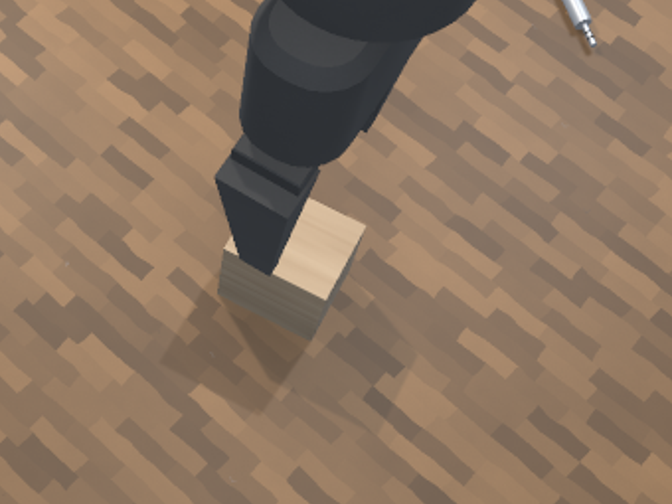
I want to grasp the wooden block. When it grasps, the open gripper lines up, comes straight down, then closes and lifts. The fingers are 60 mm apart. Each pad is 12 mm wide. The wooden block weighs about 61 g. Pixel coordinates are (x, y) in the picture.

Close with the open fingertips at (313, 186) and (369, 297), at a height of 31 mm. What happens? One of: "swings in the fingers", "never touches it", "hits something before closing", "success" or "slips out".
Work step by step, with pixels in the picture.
Way in: clear.
The fingers overlap it by 20 mm from their tips.
They meet a corner or a slope.
That's too steep for friction to hold.
Answer: slips out
